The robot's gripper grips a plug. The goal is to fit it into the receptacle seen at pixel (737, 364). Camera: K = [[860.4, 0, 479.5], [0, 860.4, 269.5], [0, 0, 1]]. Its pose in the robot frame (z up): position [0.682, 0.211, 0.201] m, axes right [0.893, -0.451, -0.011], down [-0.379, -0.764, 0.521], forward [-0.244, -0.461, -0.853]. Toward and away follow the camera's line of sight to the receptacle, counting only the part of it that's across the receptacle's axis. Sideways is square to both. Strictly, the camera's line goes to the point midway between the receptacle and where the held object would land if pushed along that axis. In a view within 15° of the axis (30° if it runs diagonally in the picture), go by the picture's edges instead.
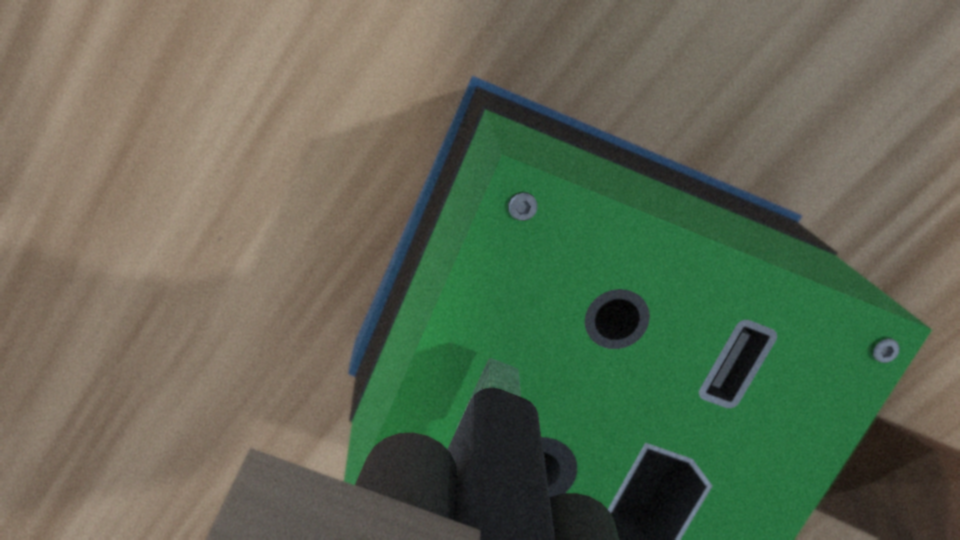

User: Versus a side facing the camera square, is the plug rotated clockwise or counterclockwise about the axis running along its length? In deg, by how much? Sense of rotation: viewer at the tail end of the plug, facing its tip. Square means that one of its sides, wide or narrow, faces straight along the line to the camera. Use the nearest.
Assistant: 24 degrees clockwise
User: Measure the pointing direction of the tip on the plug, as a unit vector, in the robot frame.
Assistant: [-0.11, -0.19, -0.98]
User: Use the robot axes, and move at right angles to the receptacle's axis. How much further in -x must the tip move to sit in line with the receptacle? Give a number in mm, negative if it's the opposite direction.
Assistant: -34.1
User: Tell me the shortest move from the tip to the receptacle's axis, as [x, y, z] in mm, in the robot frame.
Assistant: [34.1, -18.4, -2.8]
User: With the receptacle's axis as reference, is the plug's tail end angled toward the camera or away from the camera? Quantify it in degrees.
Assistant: 4 degrees toward
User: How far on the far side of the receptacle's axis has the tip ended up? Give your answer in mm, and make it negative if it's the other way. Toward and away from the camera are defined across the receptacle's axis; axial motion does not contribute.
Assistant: -16.5
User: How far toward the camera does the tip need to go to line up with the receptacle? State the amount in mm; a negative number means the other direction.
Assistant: -16.5
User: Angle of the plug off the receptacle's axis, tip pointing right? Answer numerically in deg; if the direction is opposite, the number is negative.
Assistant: 2
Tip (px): (487, 398)
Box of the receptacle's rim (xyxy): [704, 325, 771, 402]
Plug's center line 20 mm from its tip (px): (488, 477)
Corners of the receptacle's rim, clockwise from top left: (743, 325), (771, 335), (731, 402), (704, 393)
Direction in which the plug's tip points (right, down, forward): [0.00, -0.32, 0.95]
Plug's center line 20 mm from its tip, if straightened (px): (499, 483)
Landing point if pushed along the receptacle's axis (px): (482, 368)
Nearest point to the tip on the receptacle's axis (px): (758, 393)
